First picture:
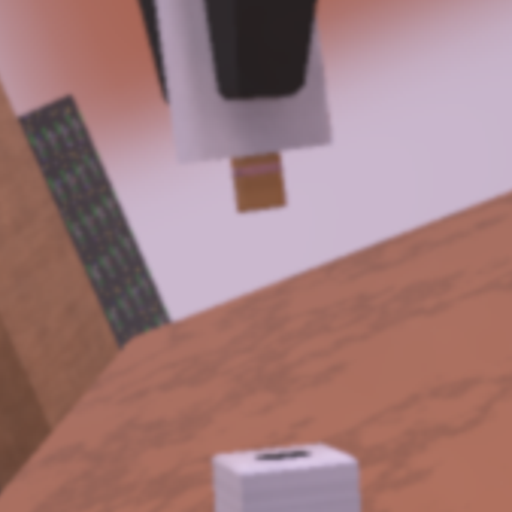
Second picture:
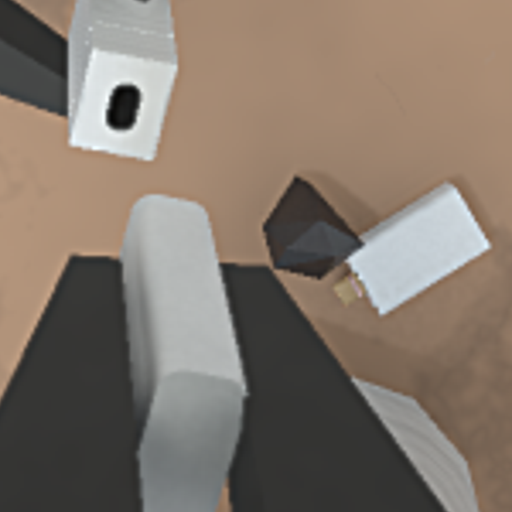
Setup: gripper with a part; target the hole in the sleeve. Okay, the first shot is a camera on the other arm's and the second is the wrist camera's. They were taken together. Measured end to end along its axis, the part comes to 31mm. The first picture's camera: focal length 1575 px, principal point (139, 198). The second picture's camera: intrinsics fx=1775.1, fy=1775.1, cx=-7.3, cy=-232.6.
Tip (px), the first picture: (262, 210)
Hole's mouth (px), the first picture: (283, 456)
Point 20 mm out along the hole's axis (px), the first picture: (270, 245)
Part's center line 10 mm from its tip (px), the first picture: (248, 105)
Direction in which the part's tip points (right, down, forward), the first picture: [0.13, 0.99, 0.02]
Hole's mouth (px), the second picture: (123, 107)
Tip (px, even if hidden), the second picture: (149, 239)
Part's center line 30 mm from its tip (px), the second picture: (182, 450)
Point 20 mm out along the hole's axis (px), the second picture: (131, 217)
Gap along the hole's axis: 23.3 mm
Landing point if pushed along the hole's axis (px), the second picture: (138, 109)
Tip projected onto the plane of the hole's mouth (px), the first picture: (276, 453)
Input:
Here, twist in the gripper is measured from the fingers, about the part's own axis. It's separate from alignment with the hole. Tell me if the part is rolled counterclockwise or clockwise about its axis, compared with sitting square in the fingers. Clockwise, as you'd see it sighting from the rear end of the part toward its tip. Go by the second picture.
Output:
Clockwise
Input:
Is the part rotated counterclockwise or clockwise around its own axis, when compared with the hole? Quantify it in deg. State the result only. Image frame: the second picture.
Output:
Clockwise, 2°
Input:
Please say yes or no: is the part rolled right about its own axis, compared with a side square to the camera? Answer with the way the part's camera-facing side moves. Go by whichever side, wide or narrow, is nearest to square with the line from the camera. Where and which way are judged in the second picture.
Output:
Yes
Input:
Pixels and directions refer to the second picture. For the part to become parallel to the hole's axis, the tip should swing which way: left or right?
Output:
Right
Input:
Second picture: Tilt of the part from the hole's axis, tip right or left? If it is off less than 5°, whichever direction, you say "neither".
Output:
neither
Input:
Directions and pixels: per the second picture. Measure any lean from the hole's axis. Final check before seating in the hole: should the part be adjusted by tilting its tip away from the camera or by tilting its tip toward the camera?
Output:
It should be adjusted by tilting its tip 3° toward the camera.
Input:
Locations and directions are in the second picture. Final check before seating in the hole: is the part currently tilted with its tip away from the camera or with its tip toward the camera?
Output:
It is tilted with its tip 3° away from the camera.
